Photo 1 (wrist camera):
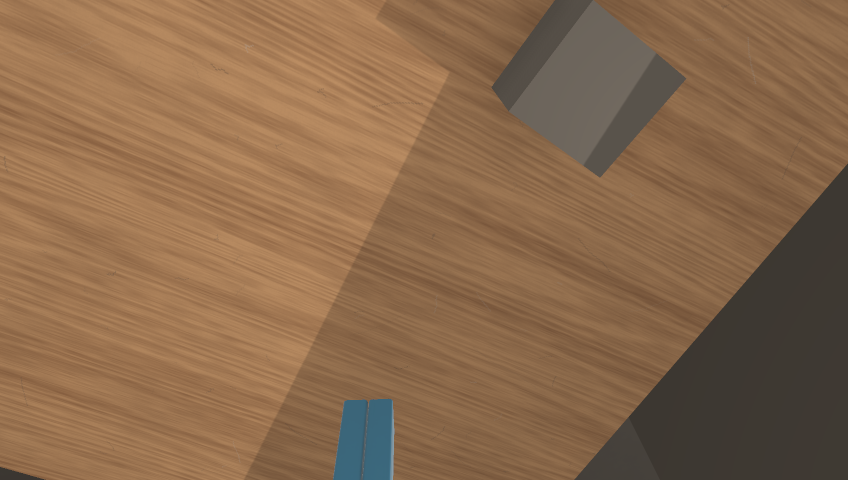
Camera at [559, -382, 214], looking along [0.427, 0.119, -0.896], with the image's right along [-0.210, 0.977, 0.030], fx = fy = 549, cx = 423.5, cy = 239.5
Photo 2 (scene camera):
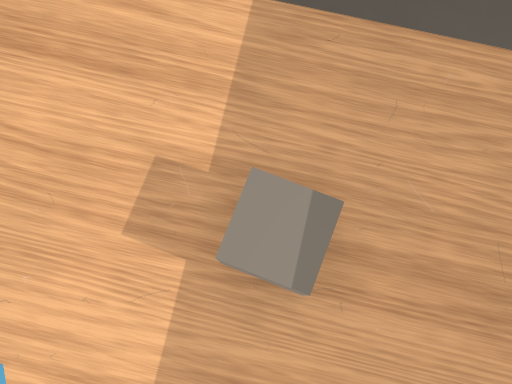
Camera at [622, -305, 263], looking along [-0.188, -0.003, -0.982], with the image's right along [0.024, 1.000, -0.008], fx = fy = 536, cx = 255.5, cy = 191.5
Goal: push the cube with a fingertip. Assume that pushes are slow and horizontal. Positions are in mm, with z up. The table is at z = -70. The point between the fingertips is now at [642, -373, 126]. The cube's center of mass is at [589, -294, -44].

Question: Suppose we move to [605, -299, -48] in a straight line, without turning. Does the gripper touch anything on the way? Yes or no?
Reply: Yes
